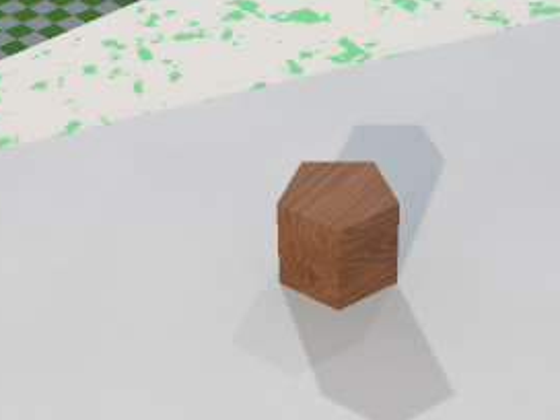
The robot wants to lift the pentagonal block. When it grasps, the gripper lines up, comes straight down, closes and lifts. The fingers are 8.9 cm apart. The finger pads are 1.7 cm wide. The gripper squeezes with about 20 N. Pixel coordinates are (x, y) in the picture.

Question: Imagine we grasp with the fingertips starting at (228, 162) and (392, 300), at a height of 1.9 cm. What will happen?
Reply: It's held firmly, and lifts cleanly.
